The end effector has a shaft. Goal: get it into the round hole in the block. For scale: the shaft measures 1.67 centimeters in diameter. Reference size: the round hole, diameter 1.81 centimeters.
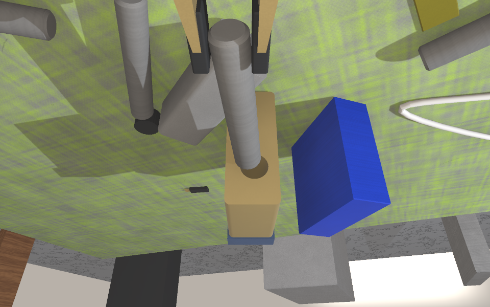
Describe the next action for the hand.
Tilt the shaft's rear end 5° right, pivoting on its tip. Shift the shaft 4.2 mm right and 3.9 mm to the near side. Then slide it straight in.

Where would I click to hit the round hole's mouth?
[254, 166]

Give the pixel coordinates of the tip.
[247, 159]

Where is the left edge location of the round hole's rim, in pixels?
[240, 165]

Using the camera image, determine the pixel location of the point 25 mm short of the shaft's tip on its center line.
[244, 137]

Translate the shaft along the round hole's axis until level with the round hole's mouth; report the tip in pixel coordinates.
[247, 160]
